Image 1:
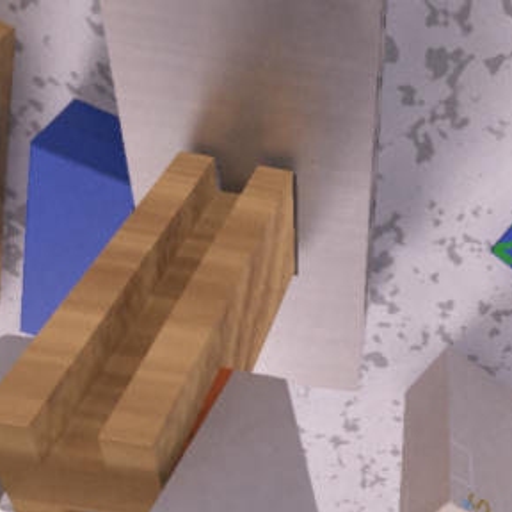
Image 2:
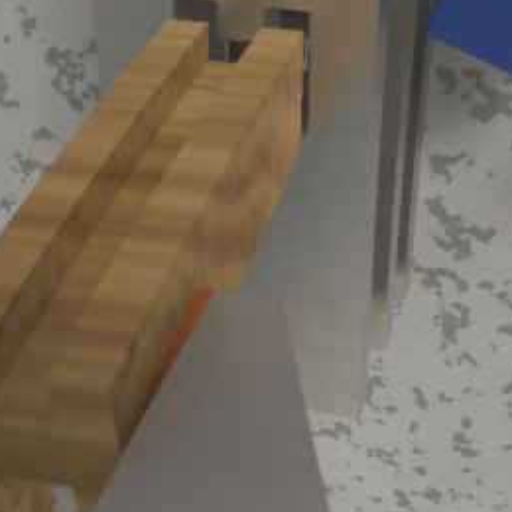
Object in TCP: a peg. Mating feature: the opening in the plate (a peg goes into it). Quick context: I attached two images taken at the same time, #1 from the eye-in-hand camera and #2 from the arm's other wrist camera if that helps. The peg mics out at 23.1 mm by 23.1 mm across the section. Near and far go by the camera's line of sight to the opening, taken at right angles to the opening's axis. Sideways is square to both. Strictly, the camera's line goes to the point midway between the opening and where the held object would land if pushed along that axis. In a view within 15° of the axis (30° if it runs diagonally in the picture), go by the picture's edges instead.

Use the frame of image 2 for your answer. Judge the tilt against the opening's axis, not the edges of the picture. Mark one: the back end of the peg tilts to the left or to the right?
right

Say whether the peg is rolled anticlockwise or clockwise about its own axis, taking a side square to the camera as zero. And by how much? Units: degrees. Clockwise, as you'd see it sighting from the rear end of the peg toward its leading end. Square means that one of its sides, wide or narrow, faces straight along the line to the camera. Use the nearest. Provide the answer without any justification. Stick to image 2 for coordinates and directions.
29° anticlockwise

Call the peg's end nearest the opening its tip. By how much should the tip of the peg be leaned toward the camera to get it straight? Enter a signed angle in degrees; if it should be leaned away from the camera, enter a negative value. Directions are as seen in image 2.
5°

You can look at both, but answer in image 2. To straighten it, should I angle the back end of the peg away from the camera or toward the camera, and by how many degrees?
Away from the camera, 5 degrees

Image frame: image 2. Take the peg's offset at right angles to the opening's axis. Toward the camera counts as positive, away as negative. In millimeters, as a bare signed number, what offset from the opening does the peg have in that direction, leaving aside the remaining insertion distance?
-2.2

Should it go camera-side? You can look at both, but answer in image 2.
Yes.
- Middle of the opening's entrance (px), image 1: (243, 219)
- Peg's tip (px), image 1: (240, 214)
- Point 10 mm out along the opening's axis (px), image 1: (234, 240)
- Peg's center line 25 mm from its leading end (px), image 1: (206, 274)
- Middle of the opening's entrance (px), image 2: (241, 66)
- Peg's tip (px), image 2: (234, 87)
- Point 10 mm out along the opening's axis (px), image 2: (218, 95)
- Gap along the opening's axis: 2.7 mm
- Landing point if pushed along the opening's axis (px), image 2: (240, 79)
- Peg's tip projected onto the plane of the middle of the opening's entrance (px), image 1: (242, 208)

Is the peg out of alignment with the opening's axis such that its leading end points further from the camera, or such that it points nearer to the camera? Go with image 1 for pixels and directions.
Nearer
